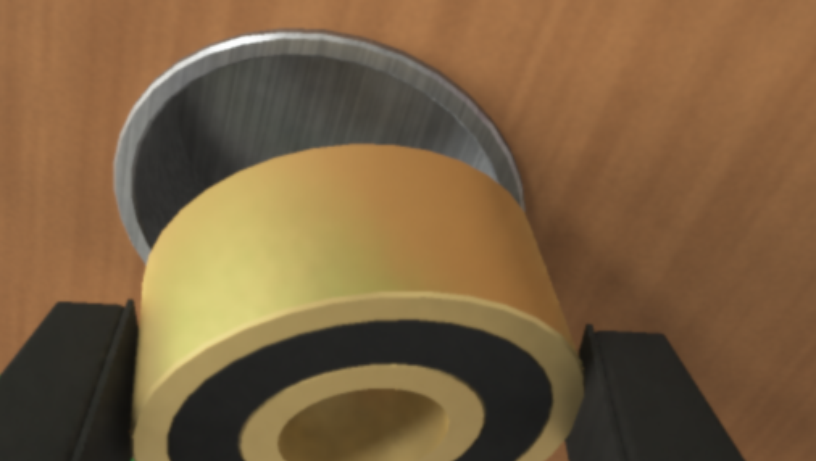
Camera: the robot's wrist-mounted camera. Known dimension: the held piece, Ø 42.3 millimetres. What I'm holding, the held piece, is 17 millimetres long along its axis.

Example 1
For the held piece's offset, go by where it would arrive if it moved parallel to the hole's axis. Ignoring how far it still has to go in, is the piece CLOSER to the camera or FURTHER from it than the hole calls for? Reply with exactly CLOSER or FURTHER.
FURTHER

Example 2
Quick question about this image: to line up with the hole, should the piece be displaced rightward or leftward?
It should be displaced leftward.

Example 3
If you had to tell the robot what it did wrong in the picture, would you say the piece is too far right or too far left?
I'd say it's too far right.

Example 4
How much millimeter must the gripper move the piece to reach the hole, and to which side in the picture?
5 mm to the left

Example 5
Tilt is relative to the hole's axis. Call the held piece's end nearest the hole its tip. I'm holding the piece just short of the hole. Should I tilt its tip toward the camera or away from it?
Away from the camera.

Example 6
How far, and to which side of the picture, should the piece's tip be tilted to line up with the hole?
15° to the right
